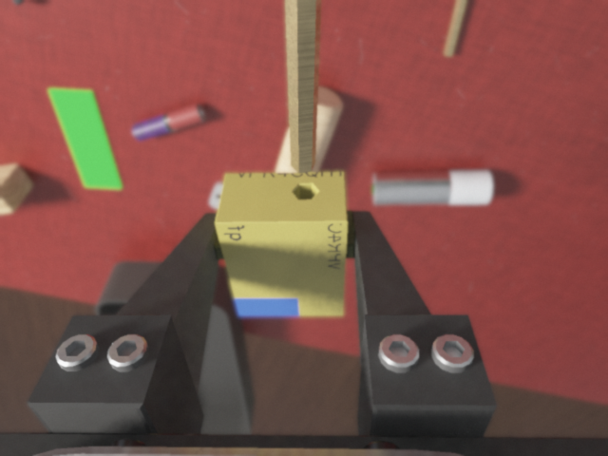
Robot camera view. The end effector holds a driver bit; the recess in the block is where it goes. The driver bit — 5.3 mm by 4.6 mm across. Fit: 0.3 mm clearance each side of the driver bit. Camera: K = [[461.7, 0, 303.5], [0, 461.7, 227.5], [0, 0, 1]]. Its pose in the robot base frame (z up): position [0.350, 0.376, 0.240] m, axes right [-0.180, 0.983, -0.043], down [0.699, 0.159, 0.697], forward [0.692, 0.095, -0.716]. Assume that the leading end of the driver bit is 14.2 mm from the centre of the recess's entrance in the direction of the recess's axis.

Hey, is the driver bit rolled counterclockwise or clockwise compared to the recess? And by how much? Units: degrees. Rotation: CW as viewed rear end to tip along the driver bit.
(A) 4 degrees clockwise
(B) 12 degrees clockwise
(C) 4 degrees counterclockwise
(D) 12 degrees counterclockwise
D
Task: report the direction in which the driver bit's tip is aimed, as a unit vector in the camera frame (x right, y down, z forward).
[0.00, 0.54, 0.84]
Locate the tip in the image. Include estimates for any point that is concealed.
(303, 165)
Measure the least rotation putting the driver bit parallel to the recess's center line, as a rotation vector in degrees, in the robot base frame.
[2, -9, 3]
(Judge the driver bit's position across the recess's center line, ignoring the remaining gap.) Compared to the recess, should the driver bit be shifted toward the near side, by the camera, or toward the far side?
Toward the far side, 7.5 mm.
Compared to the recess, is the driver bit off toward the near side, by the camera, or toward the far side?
Toward the near side, 7.5 mm.
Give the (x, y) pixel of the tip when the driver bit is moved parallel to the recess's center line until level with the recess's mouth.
(305, 213)
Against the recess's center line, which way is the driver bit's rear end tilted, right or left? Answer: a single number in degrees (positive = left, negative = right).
-2
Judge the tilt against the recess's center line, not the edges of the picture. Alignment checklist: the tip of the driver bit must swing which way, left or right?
right
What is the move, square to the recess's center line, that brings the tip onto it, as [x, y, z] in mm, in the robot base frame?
[-0.3, -0.4, -7.5]
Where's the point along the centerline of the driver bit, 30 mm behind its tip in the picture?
(303, 34)
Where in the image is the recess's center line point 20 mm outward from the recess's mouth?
(301, 120)
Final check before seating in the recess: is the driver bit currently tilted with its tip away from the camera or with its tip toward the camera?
It is tilted with its tip 10° away from the camera.
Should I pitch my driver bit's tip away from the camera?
No.
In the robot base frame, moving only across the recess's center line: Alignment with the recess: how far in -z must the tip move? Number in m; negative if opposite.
0.0075
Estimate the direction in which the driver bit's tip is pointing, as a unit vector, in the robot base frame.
[0.96, 0.16, -0.22]
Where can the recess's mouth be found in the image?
(305, 191)
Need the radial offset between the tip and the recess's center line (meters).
0.0075 m
